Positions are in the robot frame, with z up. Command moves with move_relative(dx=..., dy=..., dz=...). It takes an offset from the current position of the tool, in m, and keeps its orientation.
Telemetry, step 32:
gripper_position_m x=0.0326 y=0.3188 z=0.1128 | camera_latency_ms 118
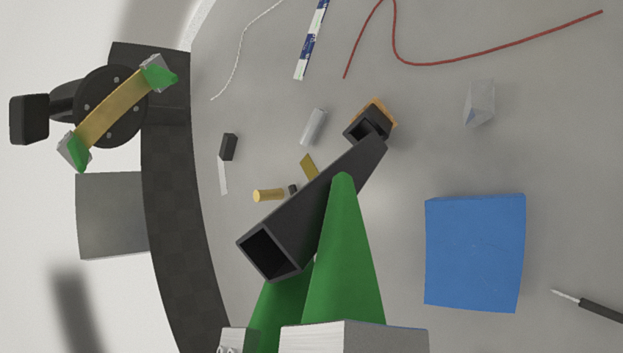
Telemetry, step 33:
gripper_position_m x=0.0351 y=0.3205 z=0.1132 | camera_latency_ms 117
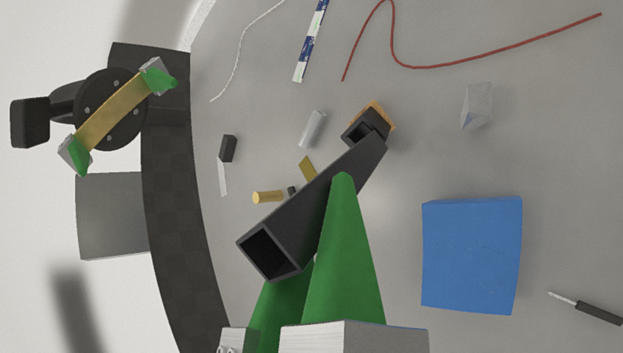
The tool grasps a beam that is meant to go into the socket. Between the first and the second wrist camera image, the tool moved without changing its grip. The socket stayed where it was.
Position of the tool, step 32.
x=0.0326 y=0.3188 z=0.1128

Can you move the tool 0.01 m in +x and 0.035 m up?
move_relative(dx=0.0100, dy=0.0000, dz=0.0350)
